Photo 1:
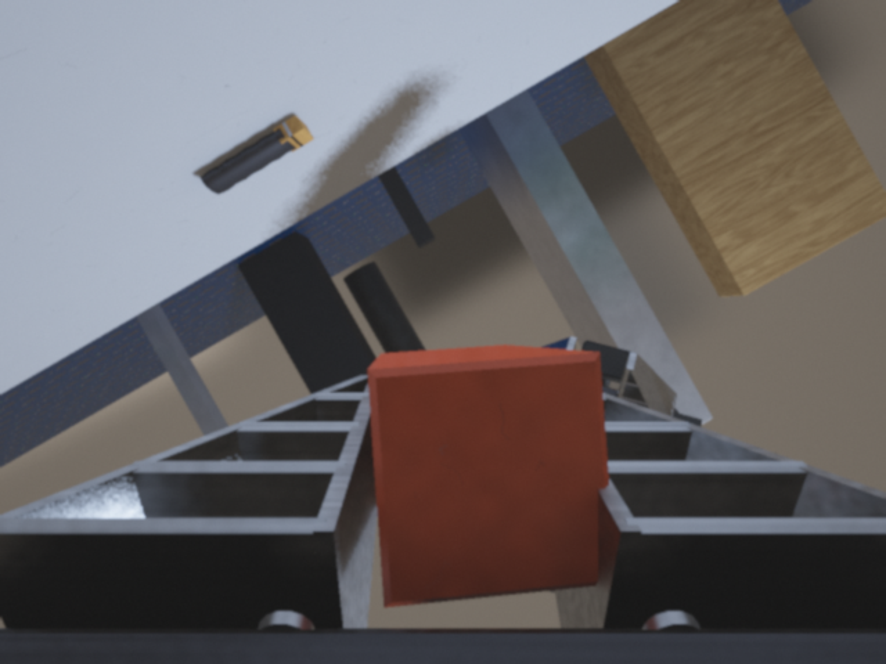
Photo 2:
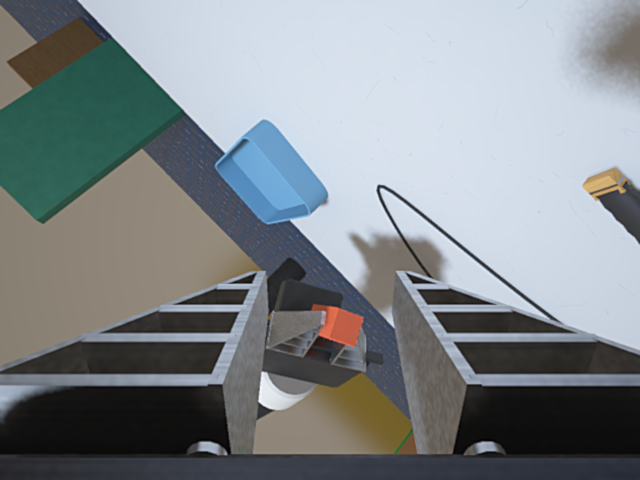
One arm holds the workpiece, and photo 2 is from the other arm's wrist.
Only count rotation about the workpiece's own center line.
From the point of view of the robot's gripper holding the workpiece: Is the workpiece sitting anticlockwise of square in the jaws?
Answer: Yes

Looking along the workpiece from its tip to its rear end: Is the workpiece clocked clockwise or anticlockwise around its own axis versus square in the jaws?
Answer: Clockwise

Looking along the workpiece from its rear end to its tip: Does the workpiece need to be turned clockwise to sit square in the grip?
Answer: Yes

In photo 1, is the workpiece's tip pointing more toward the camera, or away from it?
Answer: Away

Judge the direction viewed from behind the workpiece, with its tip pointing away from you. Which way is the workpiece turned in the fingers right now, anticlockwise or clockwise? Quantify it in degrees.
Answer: Anticlockwise, 4 deg
